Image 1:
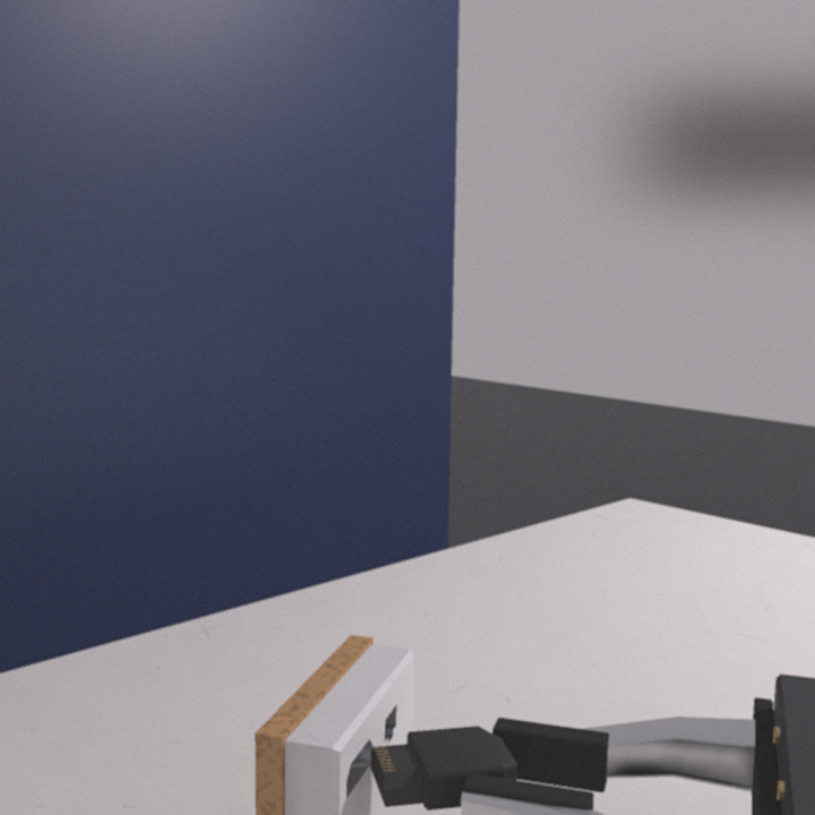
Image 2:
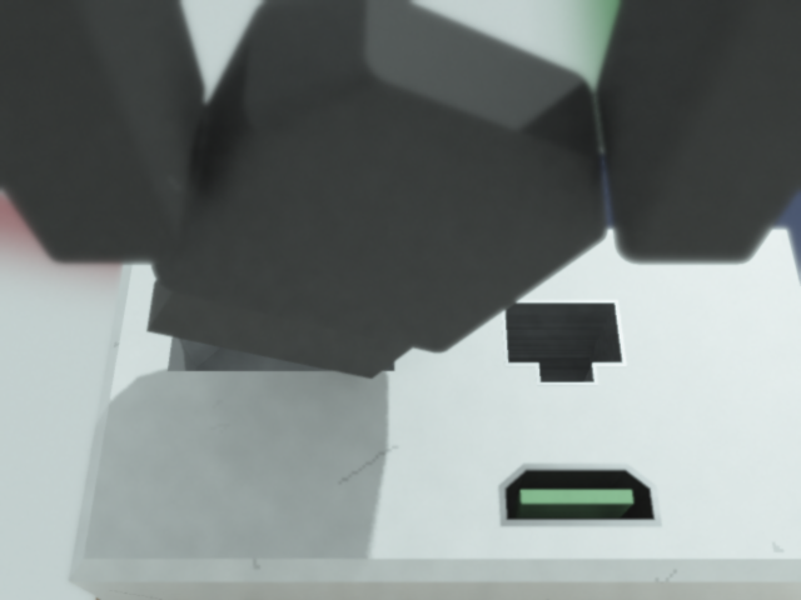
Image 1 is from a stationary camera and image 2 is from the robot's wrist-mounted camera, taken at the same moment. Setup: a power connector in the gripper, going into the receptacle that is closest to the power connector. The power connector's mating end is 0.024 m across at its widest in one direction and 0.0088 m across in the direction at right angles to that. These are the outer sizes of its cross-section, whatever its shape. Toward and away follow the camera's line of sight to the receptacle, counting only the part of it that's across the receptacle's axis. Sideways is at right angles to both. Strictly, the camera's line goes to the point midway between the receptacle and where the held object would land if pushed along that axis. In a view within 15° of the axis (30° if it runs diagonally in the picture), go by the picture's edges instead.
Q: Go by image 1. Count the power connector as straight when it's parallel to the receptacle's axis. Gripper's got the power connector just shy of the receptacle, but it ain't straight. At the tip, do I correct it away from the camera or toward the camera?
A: Away

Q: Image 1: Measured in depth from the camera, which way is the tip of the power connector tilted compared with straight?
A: Toward the camera

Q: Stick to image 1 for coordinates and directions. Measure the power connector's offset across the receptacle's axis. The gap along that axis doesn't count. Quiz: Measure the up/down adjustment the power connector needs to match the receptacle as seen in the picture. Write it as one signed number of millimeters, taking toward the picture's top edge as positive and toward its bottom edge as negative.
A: +1 mm

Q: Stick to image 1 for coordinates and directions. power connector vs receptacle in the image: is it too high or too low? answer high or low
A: low

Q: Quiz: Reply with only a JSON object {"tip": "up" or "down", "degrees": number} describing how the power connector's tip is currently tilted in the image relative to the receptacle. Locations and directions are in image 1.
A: {"tip": "down", "degrees": 13.4}

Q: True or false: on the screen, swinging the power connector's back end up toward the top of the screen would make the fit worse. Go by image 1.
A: True
